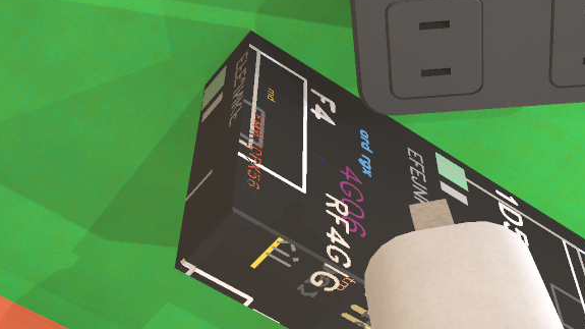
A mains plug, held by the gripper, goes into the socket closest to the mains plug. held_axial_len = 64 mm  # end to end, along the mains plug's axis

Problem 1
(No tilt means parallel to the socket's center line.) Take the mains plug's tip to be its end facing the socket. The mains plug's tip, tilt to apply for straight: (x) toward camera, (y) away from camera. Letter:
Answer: x
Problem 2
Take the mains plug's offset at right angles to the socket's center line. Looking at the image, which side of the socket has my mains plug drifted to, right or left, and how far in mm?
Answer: Left, 7 mm
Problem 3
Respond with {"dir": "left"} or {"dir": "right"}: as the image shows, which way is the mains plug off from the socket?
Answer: {"dir": "left"}
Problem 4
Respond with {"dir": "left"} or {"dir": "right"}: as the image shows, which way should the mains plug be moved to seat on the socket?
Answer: {"dir": "right"}
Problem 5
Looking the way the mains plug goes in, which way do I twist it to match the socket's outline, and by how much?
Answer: Clockwise, 4°
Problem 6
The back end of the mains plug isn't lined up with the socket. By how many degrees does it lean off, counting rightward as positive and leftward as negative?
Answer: +5°
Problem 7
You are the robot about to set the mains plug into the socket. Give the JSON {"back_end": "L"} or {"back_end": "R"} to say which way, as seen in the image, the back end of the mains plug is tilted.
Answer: {"back_end": "R"}
